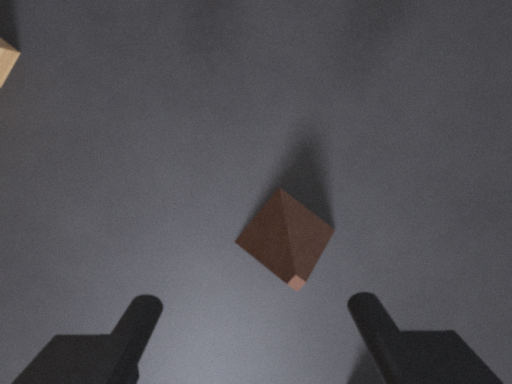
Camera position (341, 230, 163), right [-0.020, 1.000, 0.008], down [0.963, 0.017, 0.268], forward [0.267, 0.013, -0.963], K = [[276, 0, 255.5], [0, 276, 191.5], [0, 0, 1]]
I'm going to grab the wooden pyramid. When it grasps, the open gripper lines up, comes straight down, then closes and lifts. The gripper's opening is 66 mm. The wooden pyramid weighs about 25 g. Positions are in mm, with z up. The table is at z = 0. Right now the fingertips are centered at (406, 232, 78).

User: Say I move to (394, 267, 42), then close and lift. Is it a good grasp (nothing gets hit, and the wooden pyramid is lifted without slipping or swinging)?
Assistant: No.

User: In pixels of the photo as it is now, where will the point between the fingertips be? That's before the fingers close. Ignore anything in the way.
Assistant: (329, 233)

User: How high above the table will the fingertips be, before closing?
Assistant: 42 mm

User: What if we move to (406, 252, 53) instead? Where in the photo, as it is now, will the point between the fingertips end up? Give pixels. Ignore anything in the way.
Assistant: (300, 268)

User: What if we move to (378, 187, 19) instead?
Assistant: (171, 185)

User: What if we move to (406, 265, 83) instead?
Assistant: (351, 316)

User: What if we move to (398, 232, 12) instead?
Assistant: (255, 216)

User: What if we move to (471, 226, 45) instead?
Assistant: (241, 367)

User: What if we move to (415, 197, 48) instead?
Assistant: (180, 276)
